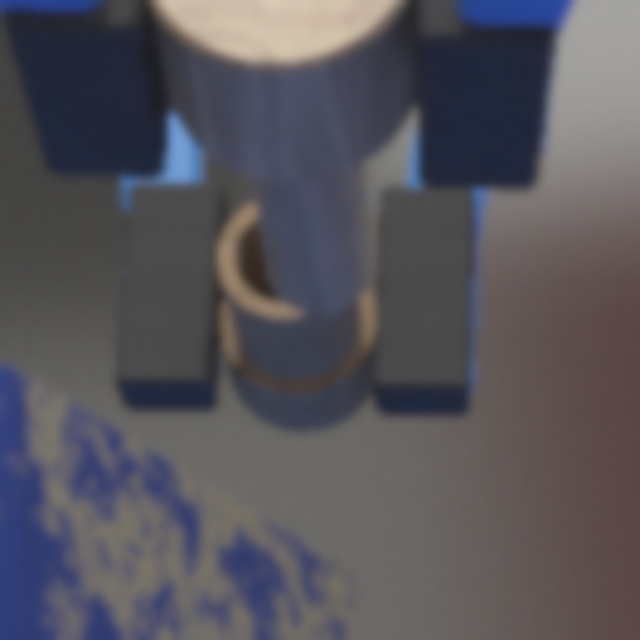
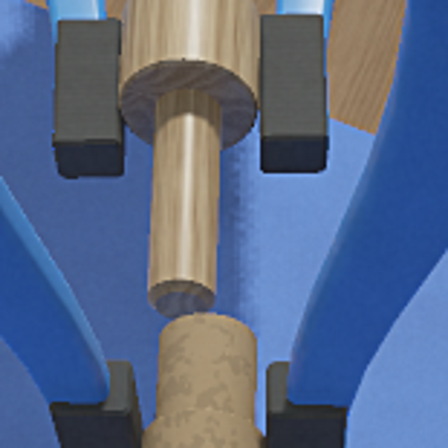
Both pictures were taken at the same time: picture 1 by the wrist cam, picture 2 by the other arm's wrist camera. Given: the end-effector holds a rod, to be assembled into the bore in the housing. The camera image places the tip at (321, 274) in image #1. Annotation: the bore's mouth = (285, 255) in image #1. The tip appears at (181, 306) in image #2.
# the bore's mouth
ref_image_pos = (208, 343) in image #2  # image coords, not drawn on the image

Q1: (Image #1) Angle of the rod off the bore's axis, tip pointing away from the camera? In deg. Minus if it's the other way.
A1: -4
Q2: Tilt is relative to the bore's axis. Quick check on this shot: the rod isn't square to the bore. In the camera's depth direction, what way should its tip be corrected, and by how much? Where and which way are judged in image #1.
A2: Away from the camera, 4°
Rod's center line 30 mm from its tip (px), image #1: (295, 71)
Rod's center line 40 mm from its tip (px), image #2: (190, 47)
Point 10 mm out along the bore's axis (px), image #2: (210, 276)
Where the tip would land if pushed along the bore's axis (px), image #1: (329, 324)
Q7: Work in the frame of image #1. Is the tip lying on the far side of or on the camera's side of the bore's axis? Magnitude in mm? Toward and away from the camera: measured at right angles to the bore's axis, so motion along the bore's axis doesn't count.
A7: Camera's side, 8 mm
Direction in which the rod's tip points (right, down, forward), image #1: [0.03, 0.35, 0.94]
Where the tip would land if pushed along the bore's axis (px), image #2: (178, 374)
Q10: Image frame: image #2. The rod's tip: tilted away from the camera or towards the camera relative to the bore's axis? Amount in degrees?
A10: Away, 4 deg
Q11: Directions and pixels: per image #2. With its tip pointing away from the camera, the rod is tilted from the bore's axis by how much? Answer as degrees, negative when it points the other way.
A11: 4
